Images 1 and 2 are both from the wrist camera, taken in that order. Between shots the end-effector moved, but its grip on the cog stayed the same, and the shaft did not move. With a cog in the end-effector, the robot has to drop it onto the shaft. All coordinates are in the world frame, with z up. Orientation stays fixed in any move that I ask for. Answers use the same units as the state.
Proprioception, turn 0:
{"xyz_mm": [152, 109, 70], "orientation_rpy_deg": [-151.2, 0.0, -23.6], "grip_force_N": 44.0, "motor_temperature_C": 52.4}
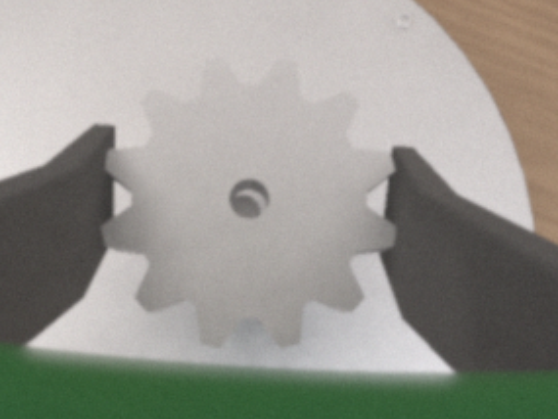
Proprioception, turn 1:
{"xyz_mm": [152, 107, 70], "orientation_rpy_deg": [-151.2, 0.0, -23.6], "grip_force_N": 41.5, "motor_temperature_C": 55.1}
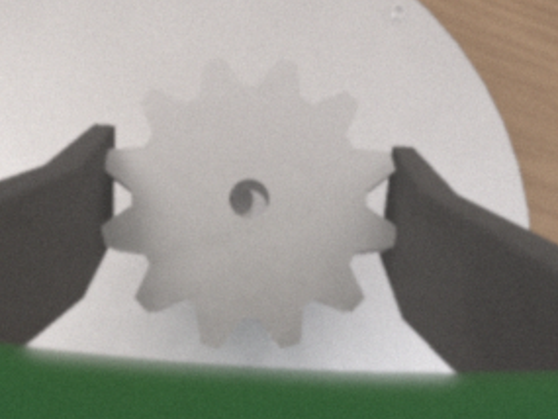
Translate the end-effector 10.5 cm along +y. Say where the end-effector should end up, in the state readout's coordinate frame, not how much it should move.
[152, 212, 70]
